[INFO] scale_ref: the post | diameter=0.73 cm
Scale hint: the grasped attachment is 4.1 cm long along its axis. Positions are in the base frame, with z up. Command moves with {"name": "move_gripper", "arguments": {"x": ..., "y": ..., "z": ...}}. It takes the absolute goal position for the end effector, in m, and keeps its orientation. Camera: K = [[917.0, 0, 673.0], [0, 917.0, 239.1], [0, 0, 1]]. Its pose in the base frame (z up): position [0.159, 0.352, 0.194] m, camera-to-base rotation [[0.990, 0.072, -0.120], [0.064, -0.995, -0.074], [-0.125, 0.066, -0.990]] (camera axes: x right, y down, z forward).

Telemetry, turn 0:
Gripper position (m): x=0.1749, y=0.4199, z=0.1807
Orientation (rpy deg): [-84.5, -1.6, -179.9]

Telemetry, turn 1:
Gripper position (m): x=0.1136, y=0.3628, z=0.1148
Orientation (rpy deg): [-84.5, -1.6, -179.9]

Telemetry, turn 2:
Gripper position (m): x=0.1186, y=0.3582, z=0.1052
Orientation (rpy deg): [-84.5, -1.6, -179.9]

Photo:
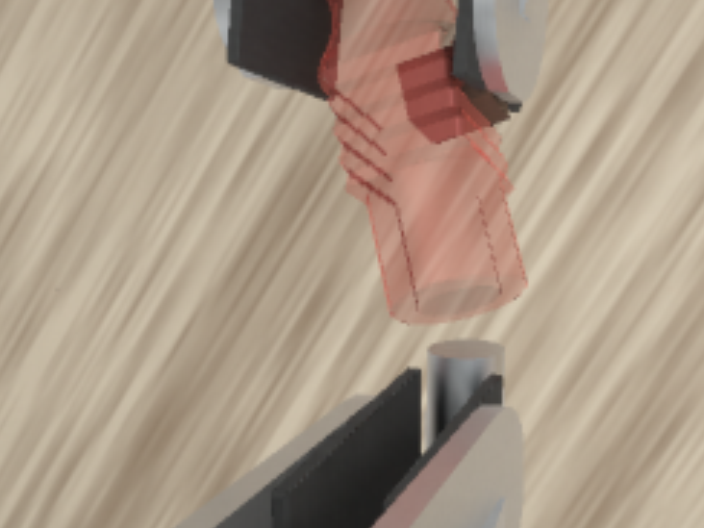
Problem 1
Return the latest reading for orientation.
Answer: [-84.5, -1.6, -179.9]
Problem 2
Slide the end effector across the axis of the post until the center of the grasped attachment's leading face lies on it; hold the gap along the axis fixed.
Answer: {"name": "move_gripper", "arguments": {"x": 0.1186, "y": 0.3583, "z": 0.1031}}
